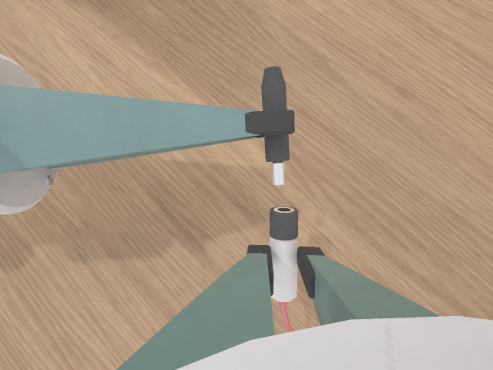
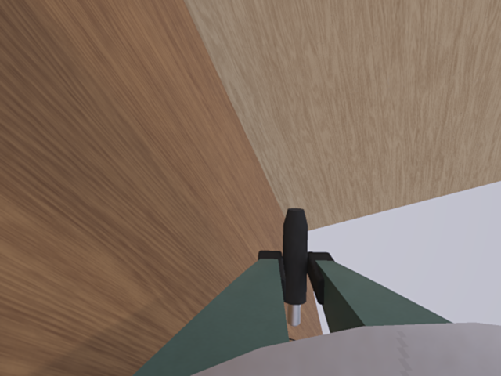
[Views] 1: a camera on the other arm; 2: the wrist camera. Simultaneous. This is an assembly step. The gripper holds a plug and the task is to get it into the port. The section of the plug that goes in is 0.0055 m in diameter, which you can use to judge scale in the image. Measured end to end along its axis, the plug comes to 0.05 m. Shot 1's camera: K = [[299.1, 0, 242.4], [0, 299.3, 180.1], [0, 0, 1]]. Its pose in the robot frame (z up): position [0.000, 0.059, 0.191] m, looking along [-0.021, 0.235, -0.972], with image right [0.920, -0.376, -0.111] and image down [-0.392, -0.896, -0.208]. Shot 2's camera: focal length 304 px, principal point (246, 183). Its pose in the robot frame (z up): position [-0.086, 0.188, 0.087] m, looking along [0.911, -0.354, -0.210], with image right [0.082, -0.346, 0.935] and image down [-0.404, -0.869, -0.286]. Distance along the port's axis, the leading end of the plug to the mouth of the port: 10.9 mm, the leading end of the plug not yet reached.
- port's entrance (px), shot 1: (284, 209)
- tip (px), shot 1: (279, 186)
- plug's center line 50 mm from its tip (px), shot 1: (272, 68)
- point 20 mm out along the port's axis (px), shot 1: (284, 165)
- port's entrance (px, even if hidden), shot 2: (289, 345)
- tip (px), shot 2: (293, 323)
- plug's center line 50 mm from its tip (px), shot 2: (295, 209)
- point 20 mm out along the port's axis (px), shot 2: (294, 300)
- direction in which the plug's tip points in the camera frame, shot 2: [-0.01, 1.00, 0.08]
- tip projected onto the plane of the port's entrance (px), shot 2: (290, 348)
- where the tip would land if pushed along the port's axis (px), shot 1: (278, 210)

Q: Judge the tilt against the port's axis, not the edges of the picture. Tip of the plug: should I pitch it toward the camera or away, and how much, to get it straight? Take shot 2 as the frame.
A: Toward, 4°

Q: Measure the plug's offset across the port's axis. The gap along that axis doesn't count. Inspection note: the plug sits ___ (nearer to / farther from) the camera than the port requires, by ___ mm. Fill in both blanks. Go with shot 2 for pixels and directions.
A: Nearer to, 2 mm

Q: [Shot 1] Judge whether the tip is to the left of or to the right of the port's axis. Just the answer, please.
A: left

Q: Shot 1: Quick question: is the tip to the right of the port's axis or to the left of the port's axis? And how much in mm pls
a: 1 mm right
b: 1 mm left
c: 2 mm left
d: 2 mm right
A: c

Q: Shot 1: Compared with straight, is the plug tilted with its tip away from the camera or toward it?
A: It's tilted with its tip toward the camera.

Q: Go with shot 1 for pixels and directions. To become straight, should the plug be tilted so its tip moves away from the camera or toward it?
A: It should be tilted so its tip moves away from the camera.
